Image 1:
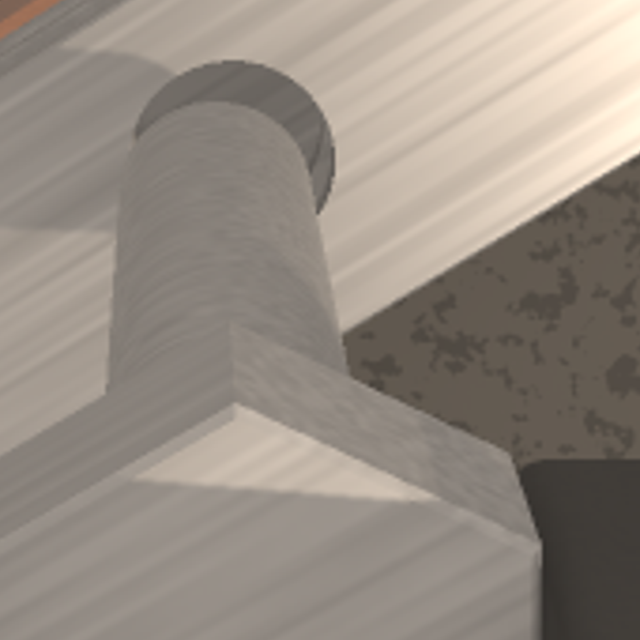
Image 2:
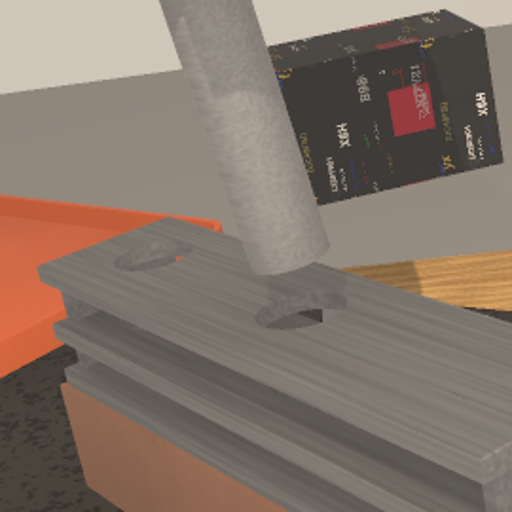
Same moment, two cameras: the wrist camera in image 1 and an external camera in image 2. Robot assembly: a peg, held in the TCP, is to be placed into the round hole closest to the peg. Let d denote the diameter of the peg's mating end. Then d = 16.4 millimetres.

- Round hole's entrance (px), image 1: (232, 162)
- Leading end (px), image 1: (215, 192)
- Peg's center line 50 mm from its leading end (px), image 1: (233, 484)
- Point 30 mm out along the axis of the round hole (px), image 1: (239, 254)
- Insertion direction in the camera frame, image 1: [0.00, -0.19, 0.98]
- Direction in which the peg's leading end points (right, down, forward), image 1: [-0.01, -0.30, 0.95]
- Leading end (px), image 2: (290, 256)
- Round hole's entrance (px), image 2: (301, 309)
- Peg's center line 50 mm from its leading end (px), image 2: (211, 18)
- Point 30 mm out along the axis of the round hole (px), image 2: (272, 168)
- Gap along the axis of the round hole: 0.011 m
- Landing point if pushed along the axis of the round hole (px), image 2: (300, 306)
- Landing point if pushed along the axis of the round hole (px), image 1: (213, 162)
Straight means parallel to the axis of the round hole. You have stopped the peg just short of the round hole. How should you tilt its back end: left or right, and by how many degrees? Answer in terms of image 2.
Right, 6.5°
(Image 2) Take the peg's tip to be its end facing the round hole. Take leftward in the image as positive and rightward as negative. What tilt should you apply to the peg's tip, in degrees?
6.5°
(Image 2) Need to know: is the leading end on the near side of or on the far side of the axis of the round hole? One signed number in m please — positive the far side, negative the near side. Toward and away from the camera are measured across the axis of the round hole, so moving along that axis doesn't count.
+0.002
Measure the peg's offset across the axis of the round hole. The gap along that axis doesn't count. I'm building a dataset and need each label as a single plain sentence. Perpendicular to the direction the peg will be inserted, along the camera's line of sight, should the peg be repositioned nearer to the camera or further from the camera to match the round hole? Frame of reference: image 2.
It should be repositioned nearer to the camera.
